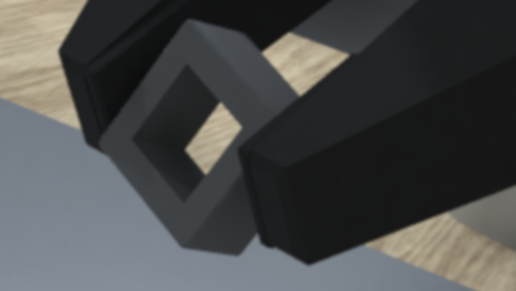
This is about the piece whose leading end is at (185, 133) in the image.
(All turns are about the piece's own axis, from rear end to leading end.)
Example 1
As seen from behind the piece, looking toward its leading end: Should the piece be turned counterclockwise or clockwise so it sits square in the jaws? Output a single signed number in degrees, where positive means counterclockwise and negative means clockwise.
-19
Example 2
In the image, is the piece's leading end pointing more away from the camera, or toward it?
toward
